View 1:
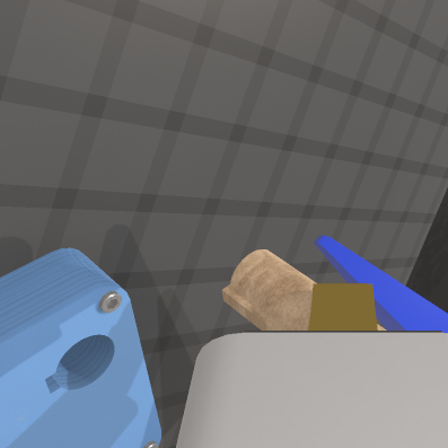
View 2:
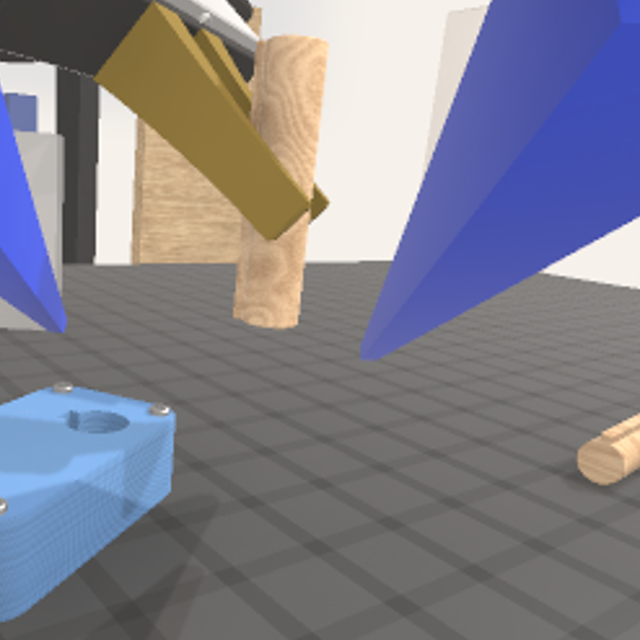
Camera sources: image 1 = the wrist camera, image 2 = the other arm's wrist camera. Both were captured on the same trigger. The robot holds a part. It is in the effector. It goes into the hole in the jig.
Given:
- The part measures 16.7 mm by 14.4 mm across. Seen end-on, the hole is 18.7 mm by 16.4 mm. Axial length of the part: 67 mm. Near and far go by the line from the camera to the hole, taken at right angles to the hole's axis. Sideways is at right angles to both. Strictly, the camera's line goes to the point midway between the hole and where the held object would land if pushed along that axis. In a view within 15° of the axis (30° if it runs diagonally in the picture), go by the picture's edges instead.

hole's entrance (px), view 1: (86, 362)
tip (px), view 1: (251, 273)
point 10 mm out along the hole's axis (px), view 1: (106, 383)
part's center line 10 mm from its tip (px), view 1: (278, 293)
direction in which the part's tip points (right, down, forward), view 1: [-0.74, -0.39, 0.55]
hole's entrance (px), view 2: (97, 421)
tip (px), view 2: (269, 322)
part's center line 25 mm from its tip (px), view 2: (279, 225)
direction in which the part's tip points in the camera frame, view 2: [-0.07, 0.96, 0.27]
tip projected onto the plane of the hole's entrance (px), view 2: (259, 421)
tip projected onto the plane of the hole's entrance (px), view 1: (185, 226)

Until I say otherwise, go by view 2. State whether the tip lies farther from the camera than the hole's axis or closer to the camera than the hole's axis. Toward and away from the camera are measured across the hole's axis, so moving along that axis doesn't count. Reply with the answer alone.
farther

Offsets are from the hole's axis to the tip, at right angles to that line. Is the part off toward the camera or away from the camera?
away from the camera
